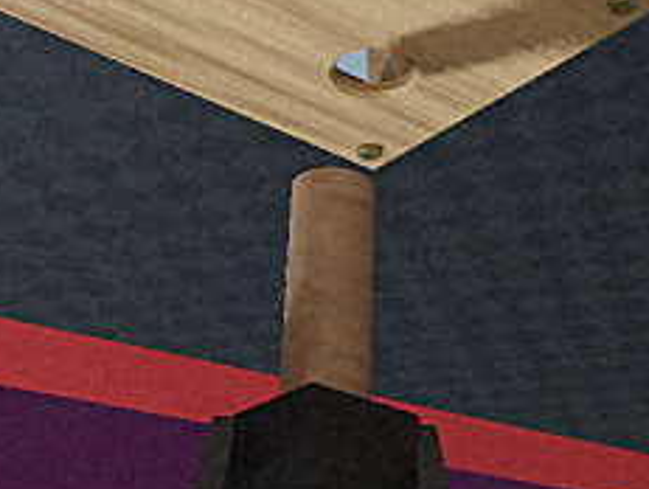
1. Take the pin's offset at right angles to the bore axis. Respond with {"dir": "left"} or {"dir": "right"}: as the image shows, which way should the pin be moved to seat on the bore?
{"dir": "right"}
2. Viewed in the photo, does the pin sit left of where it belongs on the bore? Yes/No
Yes
